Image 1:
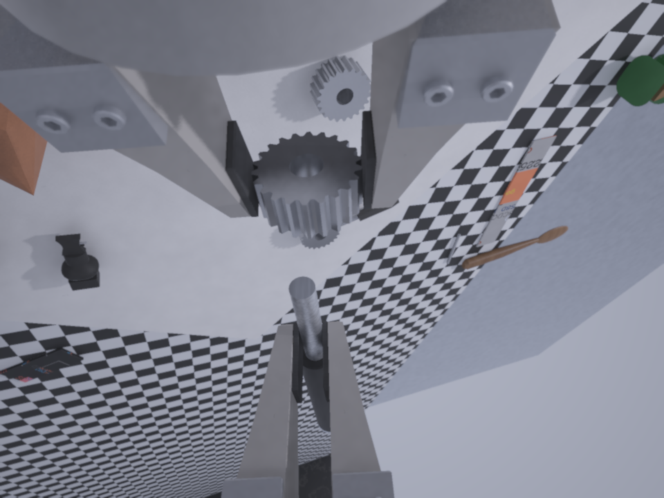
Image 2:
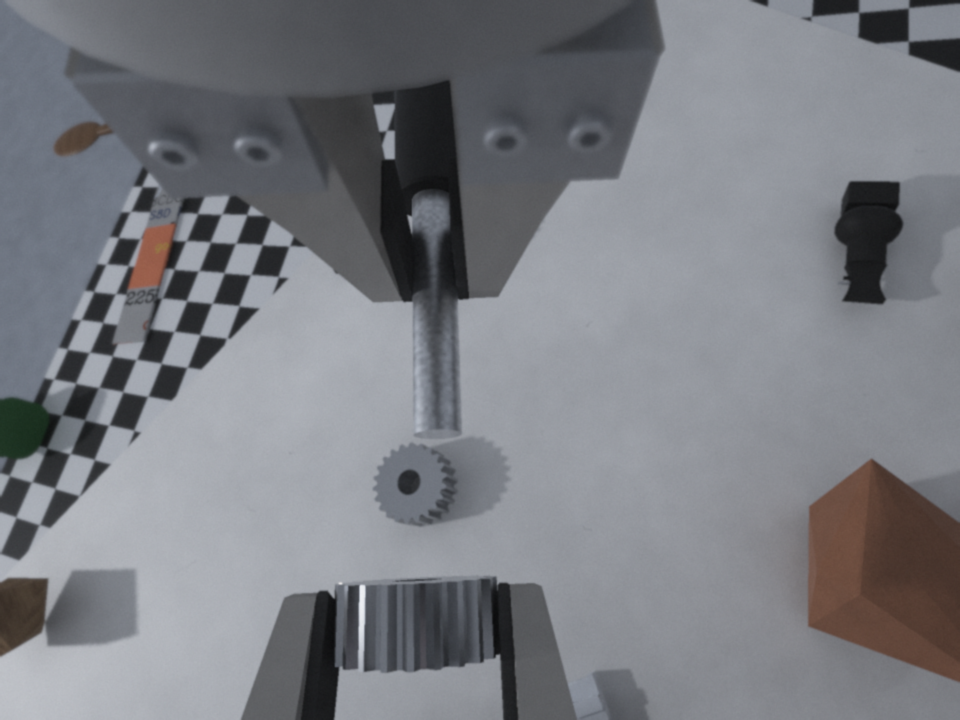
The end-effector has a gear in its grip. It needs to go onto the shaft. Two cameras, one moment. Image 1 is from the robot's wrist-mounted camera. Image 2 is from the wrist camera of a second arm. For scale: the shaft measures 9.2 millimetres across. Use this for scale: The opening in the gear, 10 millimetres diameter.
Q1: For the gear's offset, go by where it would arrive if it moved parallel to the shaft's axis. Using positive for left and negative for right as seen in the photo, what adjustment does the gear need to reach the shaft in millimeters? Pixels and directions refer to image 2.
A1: -4.3 mm

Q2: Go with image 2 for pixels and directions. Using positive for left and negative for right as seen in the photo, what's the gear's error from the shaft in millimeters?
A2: +4.3 mm

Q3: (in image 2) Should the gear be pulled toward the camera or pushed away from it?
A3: pulled

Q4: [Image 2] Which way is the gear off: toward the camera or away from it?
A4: Away from the camera, 15.8 mm.
